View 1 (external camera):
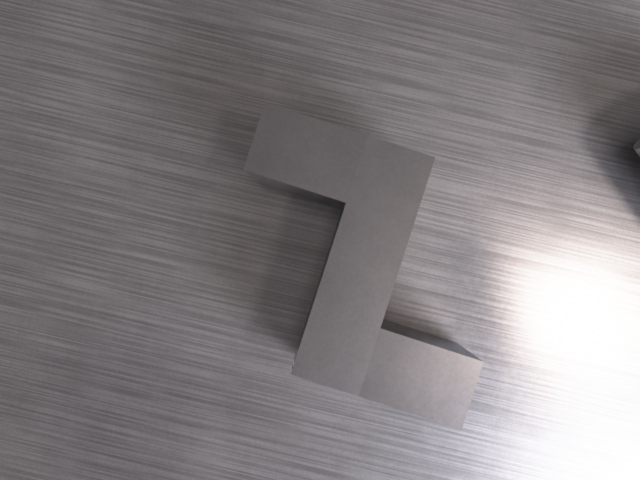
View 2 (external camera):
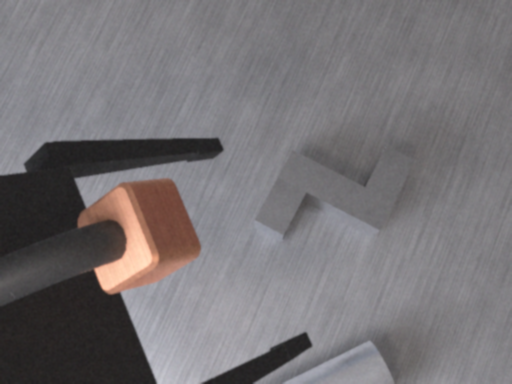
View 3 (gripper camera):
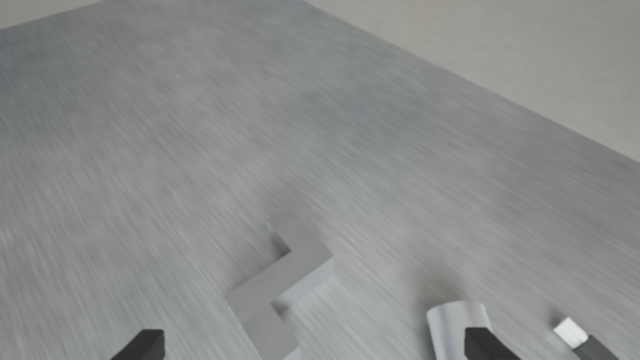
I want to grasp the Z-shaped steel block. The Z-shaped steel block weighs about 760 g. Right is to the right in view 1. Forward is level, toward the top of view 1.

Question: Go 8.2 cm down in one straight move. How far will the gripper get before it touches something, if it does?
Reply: All the way
